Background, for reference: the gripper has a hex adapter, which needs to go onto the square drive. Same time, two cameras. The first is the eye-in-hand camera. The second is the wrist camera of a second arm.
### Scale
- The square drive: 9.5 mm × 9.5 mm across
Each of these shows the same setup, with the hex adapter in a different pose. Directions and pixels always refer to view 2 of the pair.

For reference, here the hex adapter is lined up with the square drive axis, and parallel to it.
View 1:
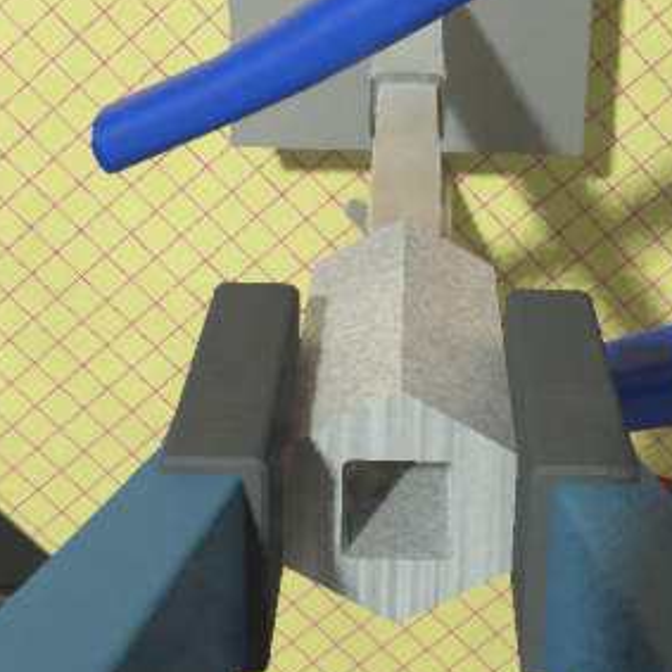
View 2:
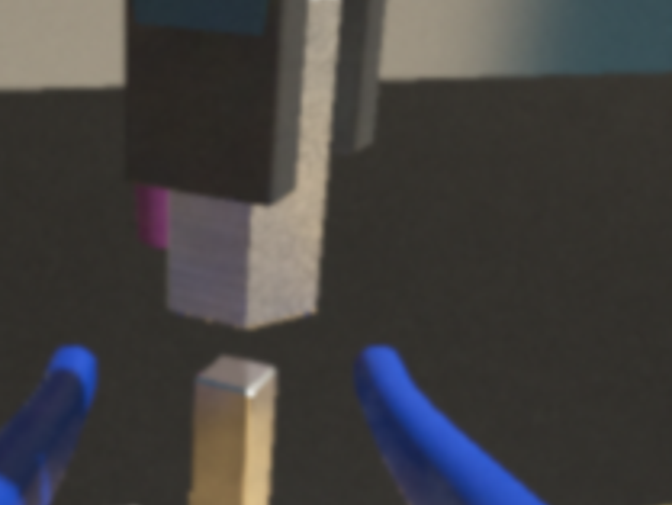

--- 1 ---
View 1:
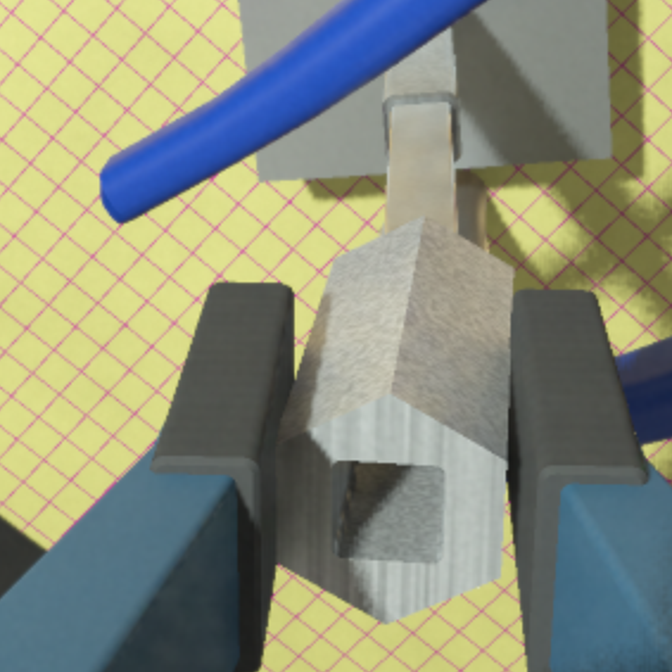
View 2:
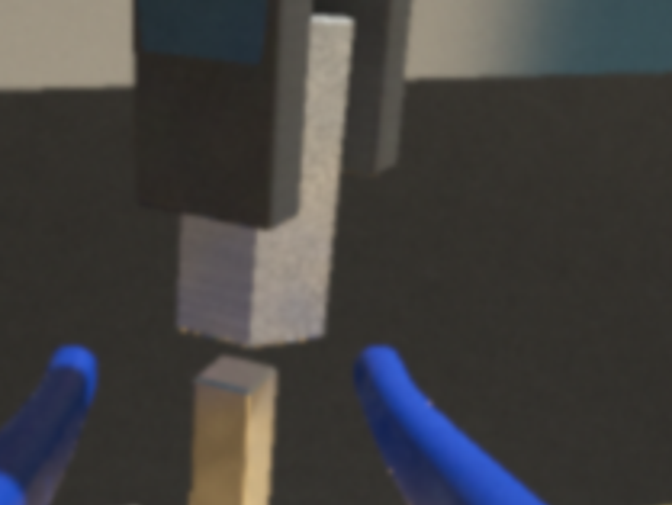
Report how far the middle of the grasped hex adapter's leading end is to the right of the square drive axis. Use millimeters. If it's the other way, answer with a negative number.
2
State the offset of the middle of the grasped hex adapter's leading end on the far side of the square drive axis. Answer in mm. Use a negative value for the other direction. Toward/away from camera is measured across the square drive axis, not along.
-1
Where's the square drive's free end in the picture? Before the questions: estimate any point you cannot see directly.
[235, 371]
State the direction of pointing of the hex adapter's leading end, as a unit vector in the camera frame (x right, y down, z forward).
[-0.05, 0.92, 0.39]
